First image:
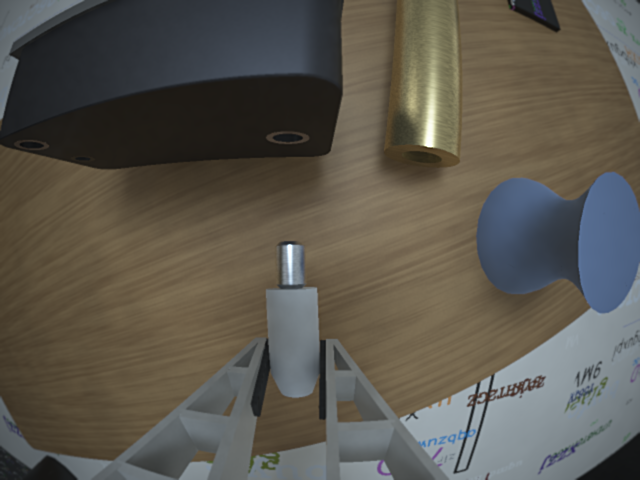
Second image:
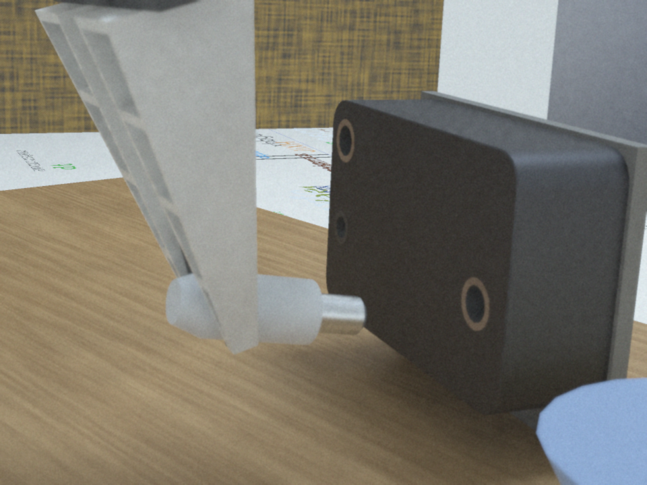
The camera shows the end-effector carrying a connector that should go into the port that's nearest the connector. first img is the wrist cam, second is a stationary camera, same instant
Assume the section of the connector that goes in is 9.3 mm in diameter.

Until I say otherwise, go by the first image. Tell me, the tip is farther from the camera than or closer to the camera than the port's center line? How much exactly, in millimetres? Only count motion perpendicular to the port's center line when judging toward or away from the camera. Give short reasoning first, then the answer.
The first image: tip at (289, 242), port at (287, 137)
The second image: tip at (360, 316), port at (475, 304)
Let g be the gap along the axis, d the offset away from the first image's camera, and s the offset to the right in the first image
s ≈ 0.9 mm
In the first image it looks 30.8 mm out along the axis: 0.96 g + 0.29 d = 30.8
In the second image it looks 0.4 mm across the axis (down is positive): 0.91 d + 0.42 s = 0.4
Solving: g = 32.1 mm, d = 0.0 mm
Final answer: 0.0 mm
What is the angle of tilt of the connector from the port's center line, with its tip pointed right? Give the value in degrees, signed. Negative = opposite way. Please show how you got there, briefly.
Tip at (289, 242)
30 mm back along its center line: (293, 340)
If it were straight, that would be at (291, 335)
The difference has a component of 1.8 px right
At about 3.21 px/mm, that's 1.8 / 3.21 = 0.6 mm
Its rear end leans asin(0.6 / 30) = 1° that way, so its tip points left
Final answer: -1
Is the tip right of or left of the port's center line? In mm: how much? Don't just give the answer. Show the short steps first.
Tip at (289, 242), port at (287, 137)
Gap along the axis ≈ 32.2 mm
Pushed straight in, it lands at (290, 137)
Its miss has a component of 3.0 px right
Scale that way ≈ 3.23 px/mm
Offset = 3.0 / 3.23 = 0.9 mm
Final answer: 0.9 mm right
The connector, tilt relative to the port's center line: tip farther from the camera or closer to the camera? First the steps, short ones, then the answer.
Tip at (289, 242)
30 mm back along its center line: (293, 340)
If it were straight, that would be at (291, 335)
The difference has a component of 6.1 px closer to the camera
At about 1.2 px/mm, that's 6.1 / 1.2 = 5.1 mm
Its rear end leans asin(5.1 / 30) = 10° that way, so its tip points farther from the camera
Final answer: Farther
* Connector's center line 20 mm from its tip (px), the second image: (284, 310)
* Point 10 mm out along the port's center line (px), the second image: (440, 307)
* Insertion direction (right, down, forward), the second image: [0.92, -0.06, 0.39]
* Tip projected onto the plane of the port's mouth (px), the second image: (477, 305)
